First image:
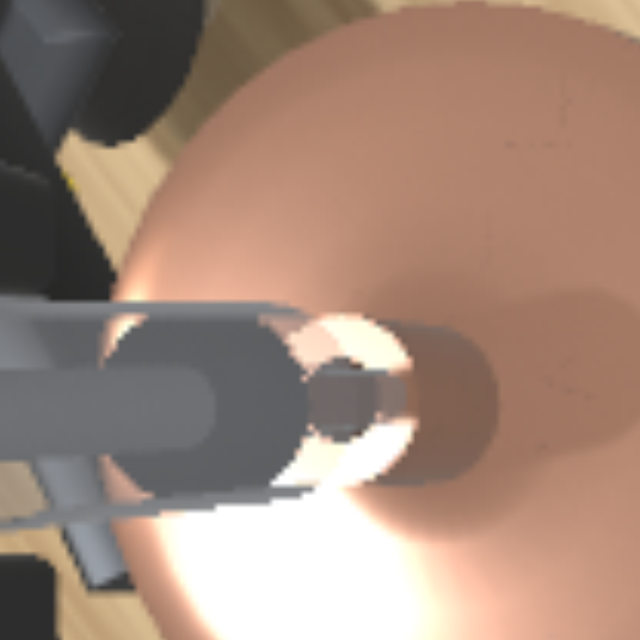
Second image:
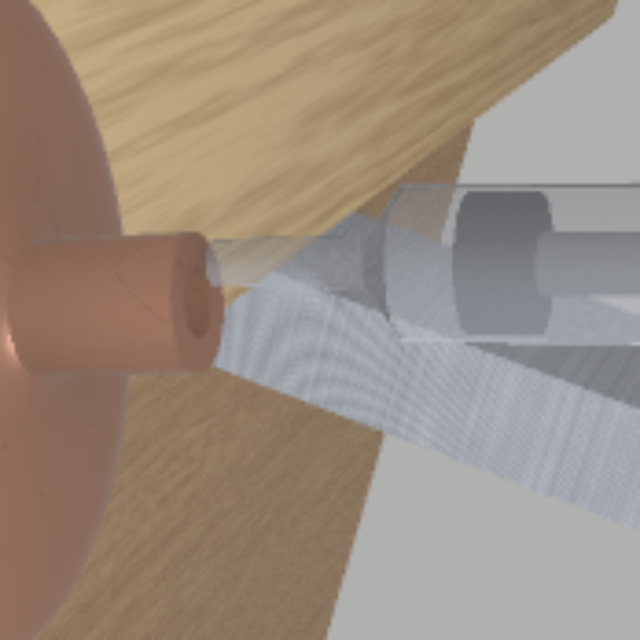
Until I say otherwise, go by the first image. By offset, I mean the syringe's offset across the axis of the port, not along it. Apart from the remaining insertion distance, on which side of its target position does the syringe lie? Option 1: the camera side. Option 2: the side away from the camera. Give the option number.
1
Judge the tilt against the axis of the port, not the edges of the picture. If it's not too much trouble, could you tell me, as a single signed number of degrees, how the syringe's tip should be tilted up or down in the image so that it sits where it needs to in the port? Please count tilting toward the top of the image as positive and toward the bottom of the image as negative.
-3°
